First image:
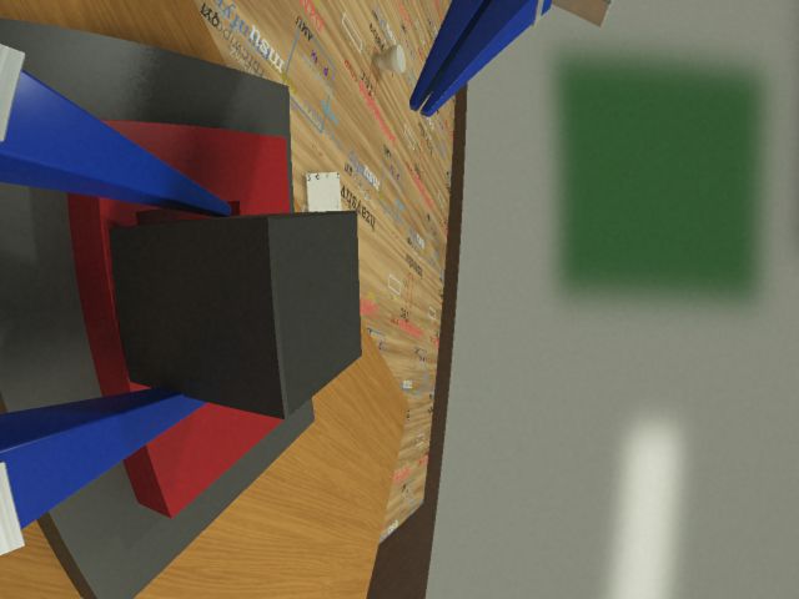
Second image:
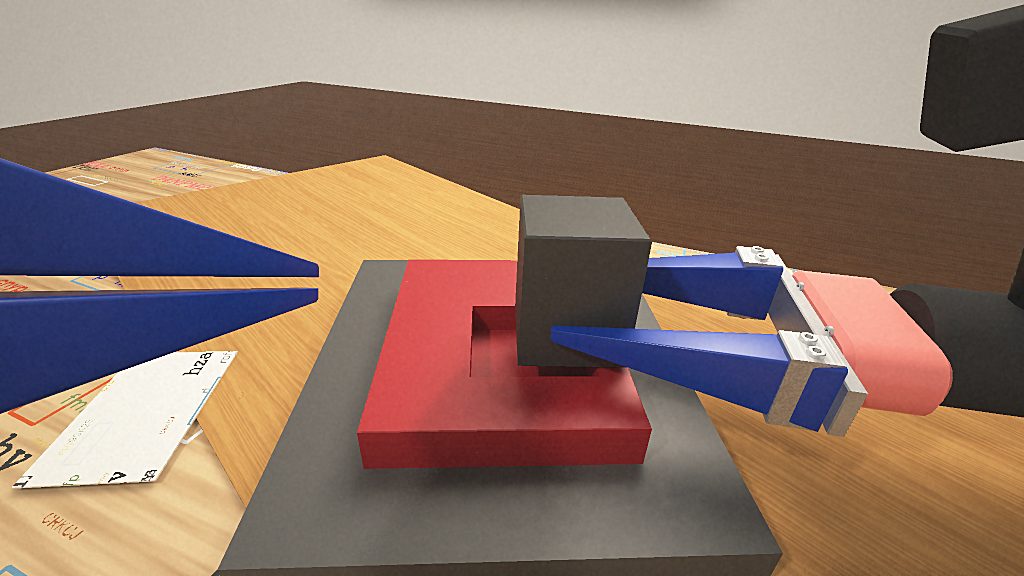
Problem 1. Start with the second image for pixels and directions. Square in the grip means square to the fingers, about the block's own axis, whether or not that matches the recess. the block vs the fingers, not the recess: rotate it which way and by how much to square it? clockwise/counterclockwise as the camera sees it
clockwise, 11.6°

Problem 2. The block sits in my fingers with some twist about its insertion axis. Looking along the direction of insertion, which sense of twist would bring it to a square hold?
Clockwise

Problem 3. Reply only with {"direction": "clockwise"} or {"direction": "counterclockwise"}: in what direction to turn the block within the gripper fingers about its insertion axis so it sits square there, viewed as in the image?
{"direction": "clockwise"}

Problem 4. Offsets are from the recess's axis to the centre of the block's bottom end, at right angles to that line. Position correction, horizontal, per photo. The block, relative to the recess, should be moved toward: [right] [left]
Left

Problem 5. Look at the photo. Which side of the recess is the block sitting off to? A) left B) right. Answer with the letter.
B

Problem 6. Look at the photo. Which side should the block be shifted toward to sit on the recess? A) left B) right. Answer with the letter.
A

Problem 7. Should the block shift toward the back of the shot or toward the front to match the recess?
Toward the front

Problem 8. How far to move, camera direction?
3 mm toward the camera.

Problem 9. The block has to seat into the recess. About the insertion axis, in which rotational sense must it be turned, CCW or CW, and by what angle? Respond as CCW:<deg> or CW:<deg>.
CCW:1.8

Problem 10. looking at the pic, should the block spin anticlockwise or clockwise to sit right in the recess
anticlockwise
